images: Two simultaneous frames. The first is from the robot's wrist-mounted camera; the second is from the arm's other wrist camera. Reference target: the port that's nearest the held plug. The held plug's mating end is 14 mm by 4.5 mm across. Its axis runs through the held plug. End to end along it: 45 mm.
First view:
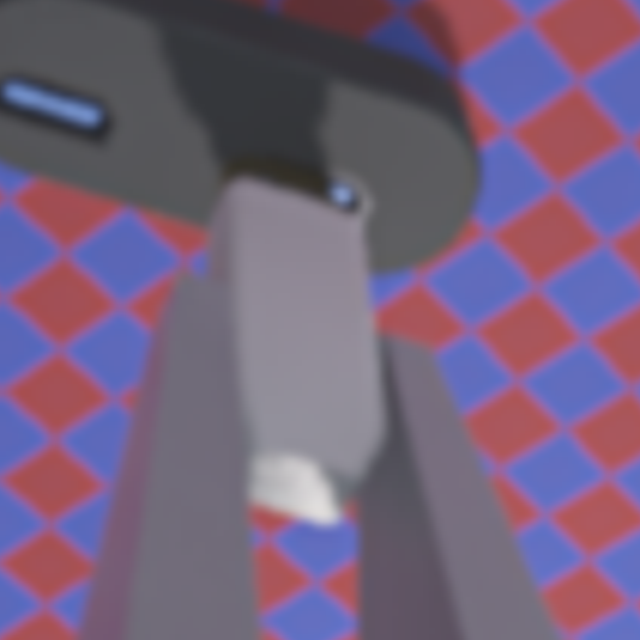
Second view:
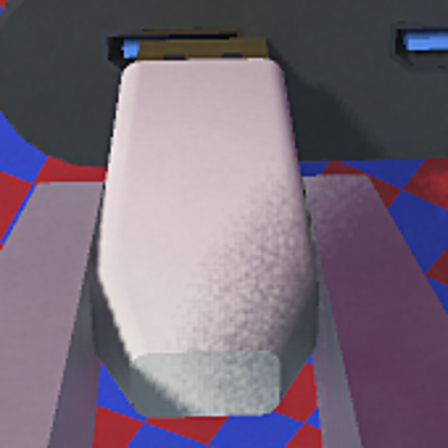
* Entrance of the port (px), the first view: (306,188)
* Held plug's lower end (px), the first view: (281,179)
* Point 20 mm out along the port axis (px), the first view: (315,302)
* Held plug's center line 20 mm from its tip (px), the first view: (287,293)
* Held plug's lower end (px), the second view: (202,56)
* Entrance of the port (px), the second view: (173,54)
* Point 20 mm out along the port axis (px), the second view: (167,159)
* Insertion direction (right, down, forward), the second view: [-0.03, -0.42, 0.91]
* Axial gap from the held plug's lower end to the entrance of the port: 0 mm
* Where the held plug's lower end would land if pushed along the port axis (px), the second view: (202,55)
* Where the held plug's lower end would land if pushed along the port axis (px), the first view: (281,178)
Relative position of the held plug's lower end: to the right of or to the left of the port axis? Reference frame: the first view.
Left
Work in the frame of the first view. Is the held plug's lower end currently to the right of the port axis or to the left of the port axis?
Left
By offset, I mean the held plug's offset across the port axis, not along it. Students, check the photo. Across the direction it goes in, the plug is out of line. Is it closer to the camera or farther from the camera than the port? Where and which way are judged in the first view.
Closer
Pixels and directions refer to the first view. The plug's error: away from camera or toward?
Toward the camera.
